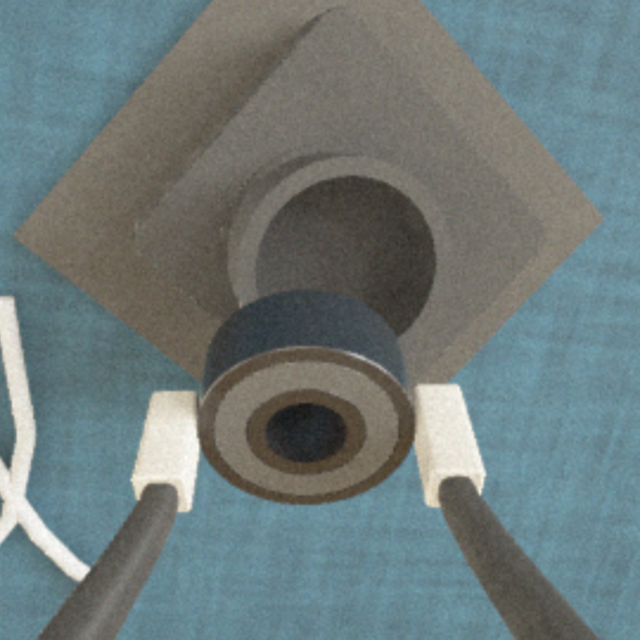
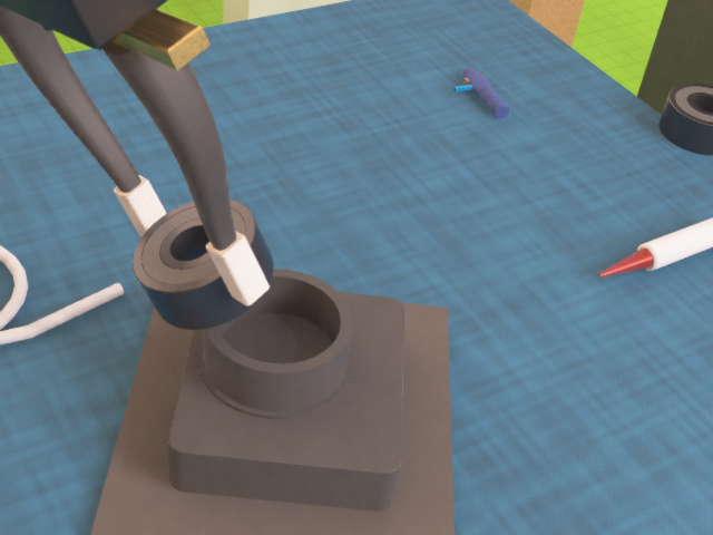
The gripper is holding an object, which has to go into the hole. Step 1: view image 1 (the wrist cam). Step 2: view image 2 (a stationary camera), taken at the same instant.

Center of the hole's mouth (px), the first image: (347,271)
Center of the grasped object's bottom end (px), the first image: (304,372)
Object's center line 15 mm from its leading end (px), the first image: (305,420)
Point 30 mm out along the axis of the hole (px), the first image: (389,303)
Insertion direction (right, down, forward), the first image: [-0.19, -0.29, 0.94]
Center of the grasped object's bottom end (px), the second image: (213,280)
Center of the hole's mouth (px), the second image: (278,318)
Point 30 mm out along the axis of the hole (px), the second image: (283,253)
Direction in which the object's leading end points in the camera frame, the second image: [0.27, 0.67, 0.69]
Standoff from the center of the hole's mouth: 16.6 mm
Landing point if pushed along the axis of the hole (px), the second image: (213,316)
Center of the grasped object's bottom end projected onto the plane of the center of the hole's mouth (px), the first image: (289,348)
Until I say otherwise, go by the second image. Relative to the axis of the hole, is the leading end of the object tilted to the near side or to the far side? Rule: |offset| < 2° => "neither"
Far side
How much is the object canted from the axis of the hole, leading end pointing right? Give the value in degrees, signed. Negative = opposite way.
22
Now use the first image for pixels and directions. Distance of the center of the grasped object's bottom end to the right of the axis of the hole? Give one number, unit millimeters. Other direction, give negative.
-13.9
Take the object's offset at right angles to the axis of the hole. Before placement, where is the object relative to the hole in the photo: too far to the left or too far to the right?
It's too far to the left.
